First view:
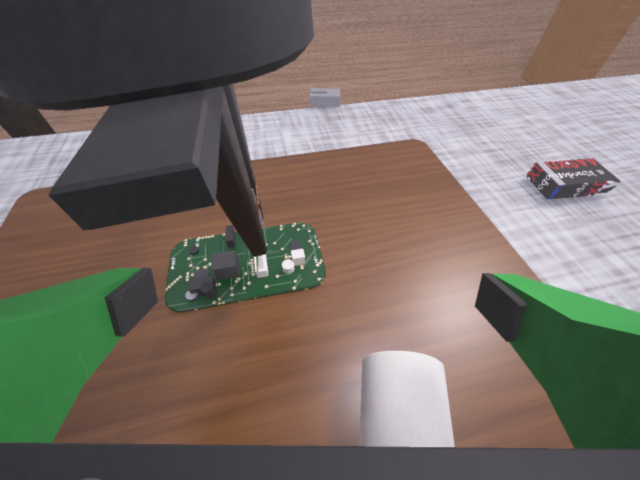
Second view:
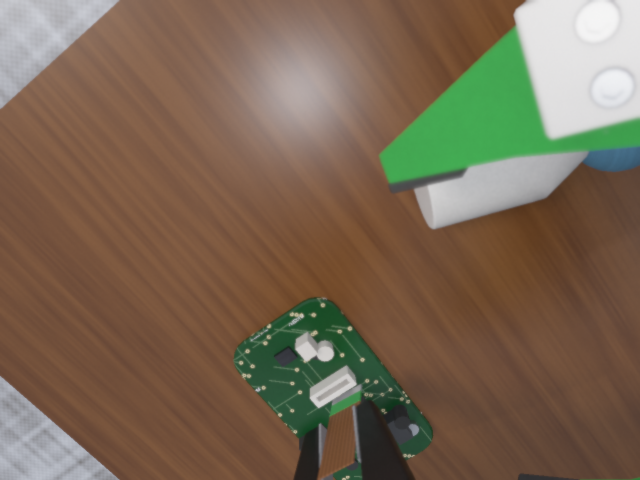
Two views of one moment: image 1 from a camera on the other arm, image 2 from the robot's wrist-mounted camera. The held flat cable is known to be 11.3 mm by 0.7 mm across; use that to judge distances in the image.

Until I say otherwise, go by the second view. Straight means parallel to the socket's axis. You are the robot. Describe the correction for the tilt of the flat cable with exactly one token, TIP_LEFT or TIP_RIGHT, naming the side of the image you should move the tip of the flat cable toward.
TIP_LEFT

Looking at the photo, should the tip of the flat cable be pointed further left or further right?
It should be pointed further left.

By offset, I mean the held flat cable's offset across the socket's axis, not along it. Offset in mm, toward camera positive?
1 mm

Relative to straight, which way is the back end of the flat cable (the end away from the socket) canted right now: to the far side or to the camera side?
Camera side

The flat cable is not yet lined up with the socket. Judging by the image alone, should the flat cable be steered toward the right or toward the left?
Toward the left
